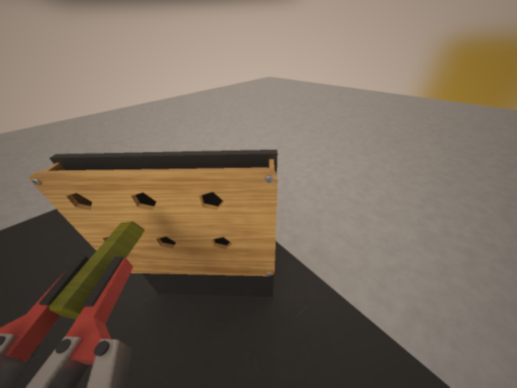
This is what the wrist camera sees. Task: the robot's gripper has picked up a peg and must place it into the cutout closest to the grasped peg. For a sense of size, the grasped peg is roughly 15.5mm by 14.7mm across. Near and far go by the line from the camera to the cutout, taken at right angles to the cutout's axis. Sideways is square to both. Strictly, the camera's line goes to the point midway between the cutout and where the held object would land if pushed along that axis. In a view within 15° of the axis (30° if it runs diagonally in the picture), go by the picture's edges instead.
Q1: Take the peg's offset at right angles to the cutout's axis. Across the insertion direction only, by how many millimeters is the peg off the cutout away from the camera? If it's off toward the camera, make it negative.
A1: +3.5 mm

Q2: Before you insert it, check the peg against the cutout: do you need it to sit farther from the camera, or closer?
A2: Closer

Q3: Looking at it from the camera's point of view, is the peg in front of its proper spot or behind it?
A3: behind

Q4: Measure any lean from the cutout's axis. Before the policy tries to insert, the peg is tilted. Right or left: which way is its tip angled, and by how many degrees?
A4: Right, 3.1 degrees

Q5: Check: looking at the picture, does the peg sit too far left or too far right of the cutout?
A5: Too far right

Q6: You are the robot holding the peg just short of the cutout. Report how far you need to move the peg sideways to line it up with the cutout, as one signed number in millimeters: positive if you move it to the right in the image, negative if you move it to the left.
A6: -4.1 mm

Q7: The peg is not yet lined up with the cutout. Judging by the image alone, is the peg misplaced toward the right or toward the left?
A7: Toward the right

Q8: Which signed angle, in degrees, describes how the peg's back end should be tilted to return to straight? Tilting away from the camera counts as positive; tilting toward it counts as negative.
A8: -5.8°

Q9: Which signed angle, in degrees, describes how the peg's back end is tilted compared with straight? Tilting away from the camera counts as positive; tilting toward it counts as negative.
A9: +5.8°

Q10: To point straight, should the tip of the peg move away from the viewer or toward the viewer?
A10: away
